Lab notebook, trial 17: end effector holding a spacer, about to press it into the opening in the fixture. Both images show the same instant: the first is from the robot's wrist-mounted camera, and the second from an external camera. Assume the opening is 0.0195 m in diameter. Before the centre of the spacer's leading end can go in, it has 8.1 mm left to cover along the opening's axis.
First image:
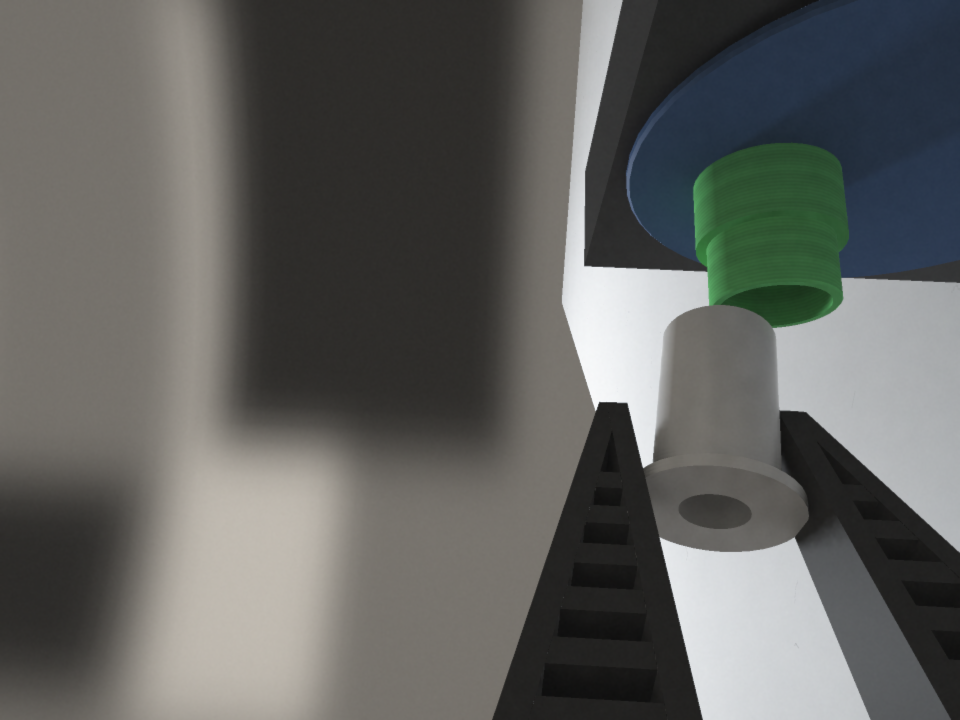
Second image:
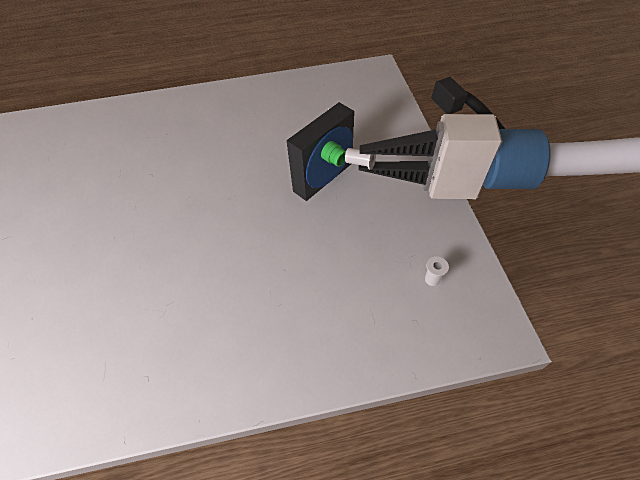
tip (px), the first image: (718, 342)
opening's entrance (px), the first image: (774, 306)
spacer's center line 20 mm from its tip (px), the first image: (716, 435)
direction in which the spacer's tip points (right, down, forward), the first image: [0.21, -0.77, 0.60]
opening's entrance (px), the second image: (342, 159)
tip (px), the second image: (347, 155)
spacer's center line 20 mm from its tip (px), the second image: (362, 157)
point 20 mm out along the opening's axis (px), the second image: (353, 166)
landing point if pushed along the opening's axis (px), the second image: (343, 152)
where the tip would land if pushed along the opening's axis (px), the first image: (716, 300)

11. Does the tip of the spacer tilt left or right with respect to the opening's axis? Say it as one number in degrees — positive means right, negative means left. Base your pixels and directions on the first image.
+2

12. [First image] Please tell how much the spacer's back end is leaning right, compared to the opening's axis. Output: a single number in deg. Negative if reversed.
-2

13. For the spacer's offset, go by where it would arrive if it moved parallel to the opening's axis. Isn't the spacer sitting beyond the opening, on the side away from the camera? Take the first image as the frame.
No

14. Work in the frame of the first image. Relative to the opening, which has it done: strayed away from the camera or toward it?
toward

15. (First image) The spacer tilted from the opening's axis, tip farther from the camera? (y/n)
yes

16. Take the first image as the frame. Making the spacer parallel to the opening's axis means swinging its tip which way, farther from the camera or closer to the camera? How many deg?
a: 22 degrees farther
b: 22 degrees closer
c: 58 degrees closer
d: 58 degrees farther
b

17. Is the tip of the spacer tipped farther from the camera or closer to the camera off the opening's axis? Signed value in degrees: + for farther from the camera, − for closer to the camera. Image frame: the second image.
-5

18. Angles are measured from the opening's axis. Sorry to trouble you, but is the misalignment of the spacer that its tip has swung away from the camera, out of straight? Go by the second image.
No
